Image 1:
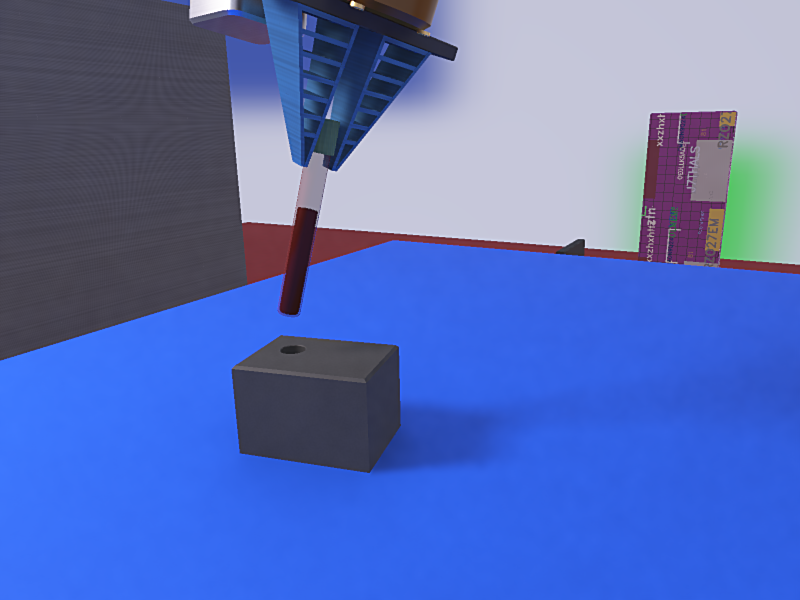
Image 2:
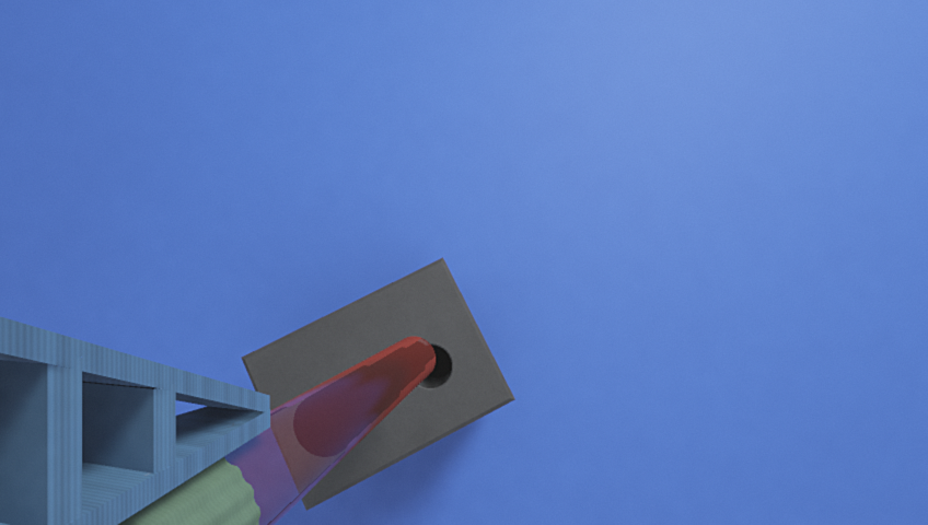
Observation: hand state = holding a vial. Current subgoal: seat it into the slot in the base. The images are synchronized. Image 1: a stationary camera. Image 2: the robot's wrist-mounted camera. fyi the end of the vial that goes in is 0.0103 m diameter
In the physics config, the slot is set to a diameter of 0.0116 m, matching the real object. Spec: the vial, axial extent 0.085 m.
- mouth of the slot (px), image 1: [293, 349]
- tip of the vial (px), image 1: [288, 313]
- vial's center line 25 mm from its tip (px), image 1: [298, 259]
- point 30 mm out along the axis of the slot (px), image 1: [288, 285]
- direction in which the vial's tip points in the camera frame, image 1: [-0.22, 0.94, 0.27]
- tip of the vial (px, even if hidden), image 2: [415, 357]
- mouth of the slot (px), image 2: [430, 366]
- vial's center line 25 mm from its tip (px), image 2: [378, 384]
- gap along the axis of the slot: 18.3 mm
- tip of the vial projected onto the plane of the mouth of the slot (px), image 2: [421, 355]
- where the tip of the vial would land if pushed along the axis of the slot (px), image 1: [291, 352]
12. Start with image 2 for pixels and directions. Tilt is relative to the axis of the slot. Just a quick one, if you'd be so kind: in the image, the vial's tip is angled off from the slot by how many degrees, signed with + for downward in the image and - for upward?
-9.4°
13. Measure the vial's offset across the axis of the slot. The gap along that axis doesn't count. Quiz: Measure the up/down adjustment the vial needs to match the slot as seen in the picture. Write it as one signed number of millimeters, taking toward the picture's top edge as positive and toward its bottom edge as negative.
-2.9 mm
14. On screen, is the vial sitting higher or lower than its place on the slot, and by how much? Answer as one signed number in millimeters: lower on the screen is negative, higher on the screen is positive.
+2.9 mm
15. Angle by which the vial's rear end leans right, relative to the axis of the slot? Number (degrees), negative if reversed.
-10.3
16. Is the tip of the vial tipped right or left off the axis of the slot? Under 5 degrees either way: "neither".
right
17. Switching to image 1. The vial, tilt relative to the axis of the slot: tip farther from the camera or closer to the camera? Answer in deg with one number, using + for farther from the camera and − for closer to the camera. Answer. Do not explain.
+3.2
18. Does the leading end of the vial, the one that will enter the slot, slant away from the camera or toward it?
away
